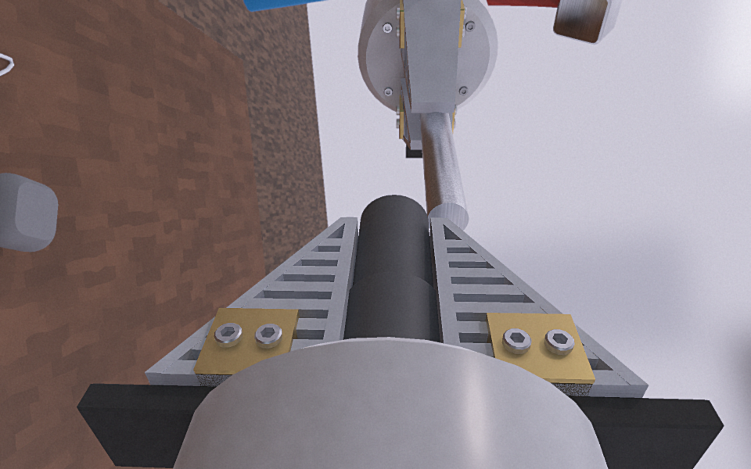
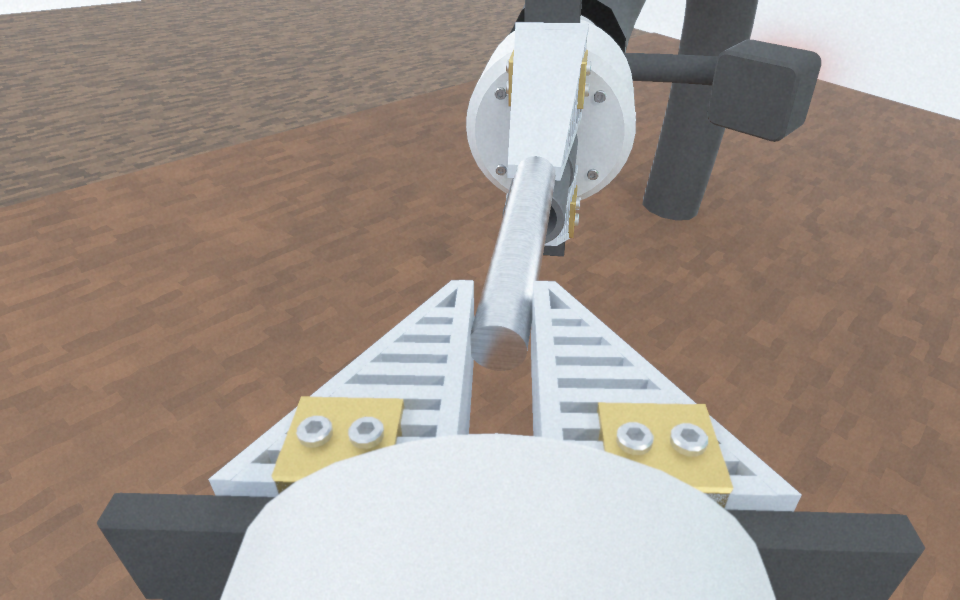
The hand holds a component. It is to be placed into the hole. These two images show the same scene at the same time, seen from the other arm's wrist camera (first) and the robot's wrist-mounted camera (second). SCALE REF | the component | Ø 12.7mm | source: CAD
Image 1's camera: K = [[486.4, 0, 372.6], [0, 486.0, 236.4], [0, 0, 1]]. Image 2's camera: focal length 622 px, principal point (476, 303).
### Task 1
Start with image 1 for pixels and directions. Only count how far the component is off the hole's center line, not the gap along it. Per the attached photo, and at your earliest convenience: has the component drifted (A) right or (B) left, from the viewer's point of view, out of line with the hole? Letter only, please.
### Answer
A
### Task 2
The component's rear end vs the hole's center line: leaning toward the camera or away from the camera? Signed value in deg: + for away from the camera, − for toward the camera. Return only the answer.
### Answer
0
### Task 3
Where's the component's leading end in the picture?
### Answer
(447, 220)
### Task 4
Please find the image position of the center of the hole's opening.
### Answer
(394, 222)
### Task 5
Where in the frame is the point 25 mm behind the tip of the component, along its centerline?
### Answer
(442, 178)
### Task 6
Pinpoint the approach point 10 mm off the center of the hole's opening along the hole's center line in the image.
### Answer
(394, 204)
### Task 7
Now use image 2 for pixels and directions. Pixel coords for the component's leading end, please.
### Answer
(535, 175)
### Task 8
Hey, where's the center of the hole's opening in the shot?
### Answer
(533, 218)
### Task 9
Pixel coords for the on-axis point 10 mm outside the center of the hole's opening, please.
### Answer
(530, 234)
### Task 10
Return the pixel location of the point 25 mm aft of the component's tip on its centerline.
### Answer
(527, 213)
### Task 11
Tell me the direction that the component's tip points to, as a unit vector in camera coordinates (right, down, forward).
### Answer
[0.17, -0.60, 0.78]
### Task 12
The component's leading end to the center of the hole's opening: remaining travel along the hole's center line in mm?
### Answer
1 mm
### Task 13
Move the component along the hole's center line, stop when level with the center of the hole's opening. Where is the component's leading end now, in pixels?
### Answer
(535, 173)
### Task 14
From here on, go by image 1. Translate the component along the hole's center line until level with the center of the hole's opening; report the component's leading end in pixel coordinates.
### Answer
(448, 222)
